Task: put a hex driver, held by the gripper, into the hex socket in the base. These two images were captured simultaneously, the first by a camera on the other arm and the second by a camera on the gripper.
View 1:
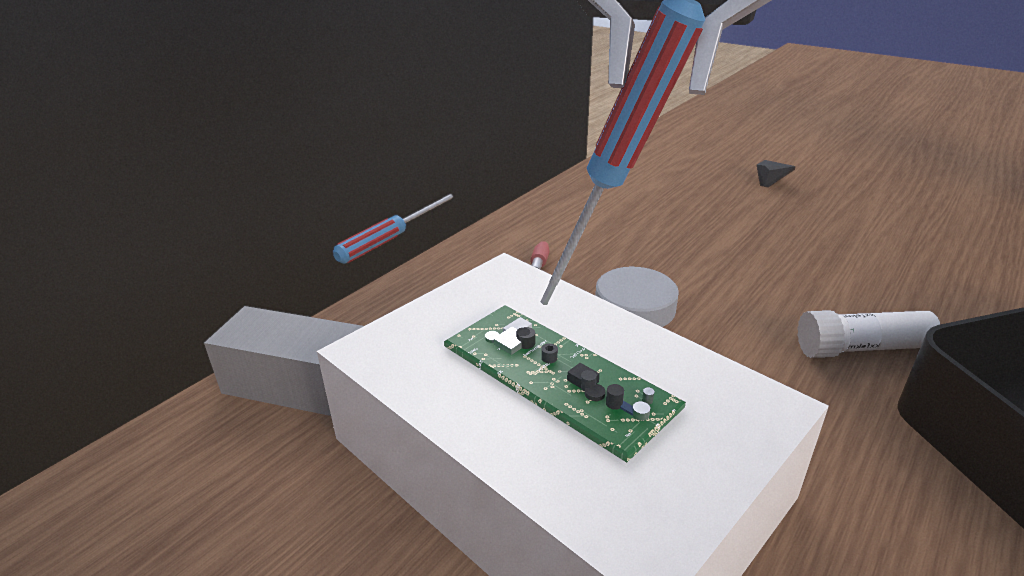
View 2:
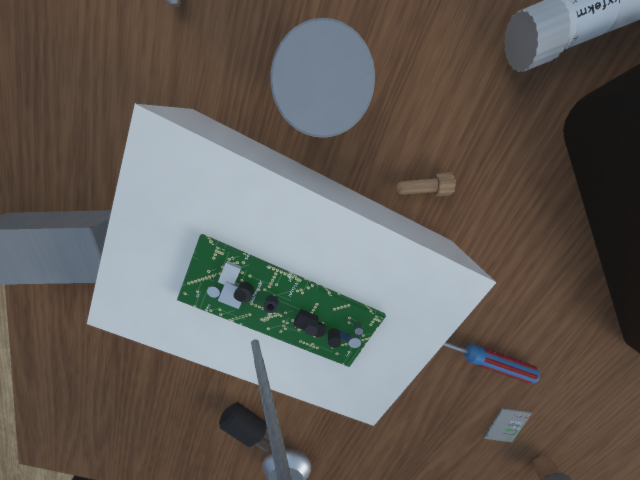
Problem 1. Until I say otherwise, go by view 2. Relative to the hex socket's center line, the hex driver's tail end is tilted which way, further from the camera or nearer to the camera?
Nearer

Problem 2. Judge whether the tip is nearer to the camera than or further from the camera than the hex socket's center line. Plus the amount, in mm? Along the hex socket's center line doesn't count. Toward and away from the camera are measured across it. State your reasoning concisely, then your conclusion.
View 2: tip at [254, 342], hex socket at [270, 307]
View 1: tip at [543, 302], hex socket at [549, 348]
Let g be the gap along the axis, d the offset away from view 2's camera, and s the offset to the right in view 2
s ≈ -2.1 mm
In view 2 it looks 14.1 mm out along the axis: 0.6 g + 0.8 d + 0.01 s = 14.1
In view 1 it looks 17.1 mm out along the axis: 0.79 g - 0.53 d - 0.32 s = 17.1
Solving: g = 21.7 mm, d = 1.4 mm
So: Further, 1.4 mm

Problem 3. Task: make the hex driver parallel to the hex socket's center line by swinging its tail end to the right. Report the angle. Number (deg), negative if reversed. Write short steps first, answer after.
Tip at [254, 342]
30 mm back along its center line: [269, 408]
If it were straight, that would be at [232, 415]
The difference has a component of 33.5 px to the right
At about 3.44 px/mm, that's 33.5 / 3.44 = 9.7 mm
Its tail end leans asin(9.7 / 30) = 19° that way, so its tip points to the left
So: -19

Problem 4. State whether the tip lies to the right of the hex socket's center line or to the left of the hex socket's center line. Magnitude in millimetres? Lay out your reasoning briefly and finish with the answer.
Tip at [254, 342], hex socket at [270, 307]
Gap along the axis ≈ 21.8 mm
Pushed straight in, it lands at [265, 308]
Its miss has a component of 4.7 px to the left
Scale that way ≈ 2.22 px/mm
Offset = 4.7 / 2.22 = 2.1 mm
So: Left, 2.1 mm
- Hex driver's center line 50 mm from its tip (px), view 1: [596, 193]
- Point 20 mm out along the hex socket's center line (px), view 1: [550, 306]
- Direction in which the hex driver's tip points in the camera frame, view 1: [-0.32, 0.74, 0.59]
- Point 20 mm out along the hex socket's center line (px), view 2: [261, 337]
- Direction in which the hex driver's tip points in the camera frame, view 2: [-0.34, -0.36, 0.87]
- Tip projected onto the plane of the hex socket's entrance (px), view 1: [543, 348]
